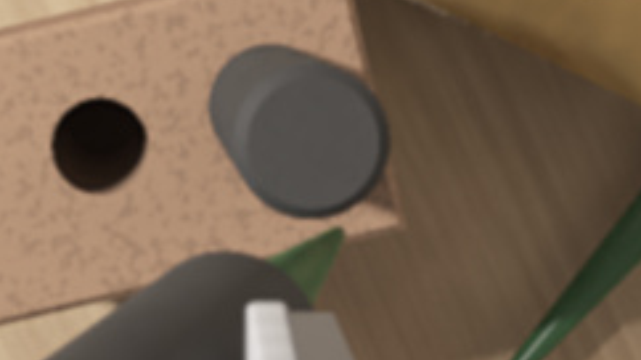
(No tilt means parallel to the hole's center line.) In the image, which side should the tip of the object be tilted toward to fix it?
Left
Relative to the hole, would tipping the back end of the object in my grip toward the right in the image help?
Yes
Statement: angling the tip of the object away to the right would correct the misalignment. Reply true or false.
false
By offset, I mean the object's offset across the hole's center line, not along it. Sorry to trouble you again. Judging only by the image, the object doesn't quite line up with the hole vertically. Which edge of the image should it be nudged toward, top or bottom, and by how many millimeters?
Top, 6.0 mm
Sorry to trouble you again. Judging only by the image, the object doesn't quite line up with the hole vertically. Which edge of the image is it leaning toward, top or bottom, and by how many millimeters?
Bottom, 6.0 mm
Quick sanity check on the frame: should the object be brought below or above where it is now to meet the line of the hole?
Above
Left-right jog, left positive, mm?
21.0 mm
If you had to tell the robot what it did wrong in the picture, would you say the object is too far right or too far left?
I'd say it's too far right.
